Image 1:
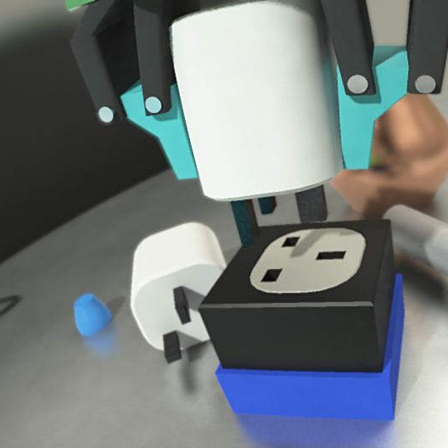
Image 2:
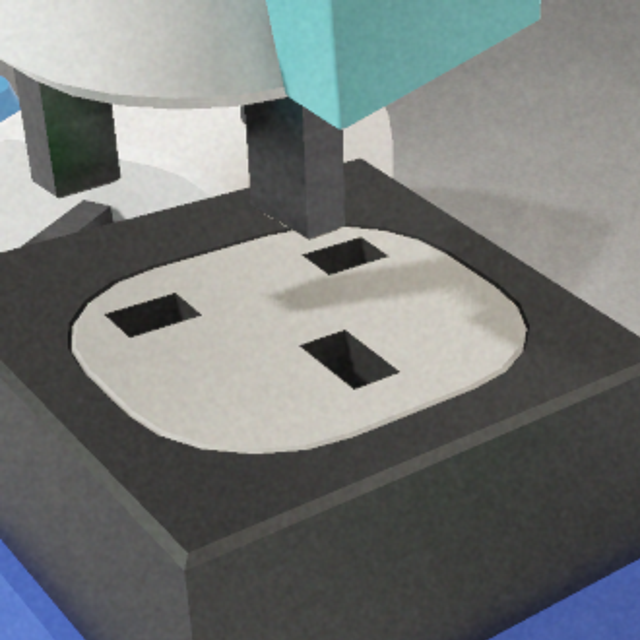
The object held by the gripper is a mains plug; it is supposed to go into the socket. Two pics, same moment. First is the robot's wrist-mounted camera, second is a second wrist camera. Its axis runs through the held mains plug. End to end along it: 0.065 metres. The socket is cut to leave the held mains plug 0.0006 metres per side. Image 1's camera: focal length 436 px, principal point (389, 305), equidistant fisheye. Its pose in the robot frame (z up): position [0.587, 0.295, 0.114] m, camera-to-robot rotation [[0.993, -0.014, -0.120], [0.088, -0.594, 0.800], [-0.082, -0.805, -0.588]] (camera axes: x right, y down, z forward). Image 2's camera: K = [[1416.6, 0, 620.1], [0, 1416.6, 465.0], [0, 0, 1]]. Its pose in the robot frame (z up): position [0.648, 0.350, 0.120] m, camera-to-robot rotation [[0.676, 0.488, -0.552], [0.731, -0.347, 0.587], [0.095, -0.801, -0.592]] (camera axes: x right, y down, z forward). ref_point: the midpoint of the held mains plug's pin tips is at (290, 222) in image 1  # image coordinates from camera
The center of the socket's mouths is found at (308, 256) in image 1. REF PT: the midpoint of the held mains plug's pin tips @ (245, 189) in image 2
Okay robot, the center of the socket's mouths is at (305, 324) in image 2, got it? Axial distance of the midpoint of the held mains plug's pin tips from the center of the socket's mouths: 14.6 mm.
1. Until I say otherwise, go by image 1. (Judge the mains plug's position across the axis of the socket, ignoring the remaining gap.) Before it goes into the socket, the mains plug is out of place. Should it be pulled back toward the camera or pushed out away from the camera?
Pushed out
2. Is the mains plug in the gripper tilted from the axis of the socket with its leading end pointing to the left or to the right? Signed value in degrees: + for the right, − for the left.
0
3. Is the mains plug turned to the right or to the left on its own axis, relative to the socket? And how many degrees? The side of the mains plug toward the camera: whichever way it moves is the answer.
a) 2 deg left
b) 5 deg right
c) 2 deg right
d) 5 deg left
b
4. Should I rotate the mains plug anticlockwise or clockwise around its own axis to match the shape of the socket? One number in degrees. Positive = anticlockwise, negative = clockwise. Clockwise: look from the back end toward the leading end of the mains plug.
-5
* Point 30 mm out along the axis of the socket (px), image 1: (292, 169)
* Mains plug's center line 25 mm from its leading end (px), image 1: (275, 143)
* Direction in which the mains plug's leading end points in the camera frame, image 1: [0.08, 0.80, 0.59]
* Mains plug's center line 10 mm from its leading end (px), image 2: (238, 83)
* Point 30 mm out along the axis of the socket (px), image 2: (292, 21)
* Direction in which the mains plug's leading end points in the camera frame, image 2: [-0.09, 0.80, 0.59]
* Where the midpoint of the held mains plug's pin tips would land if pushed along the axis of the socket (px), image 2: (255, 328)
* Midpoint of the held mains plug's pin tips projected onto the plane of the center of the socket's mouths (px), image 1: (299, 263)
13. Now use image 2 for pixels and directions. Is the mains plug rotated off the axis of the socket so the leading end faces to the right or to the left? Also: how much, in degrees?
0 deg
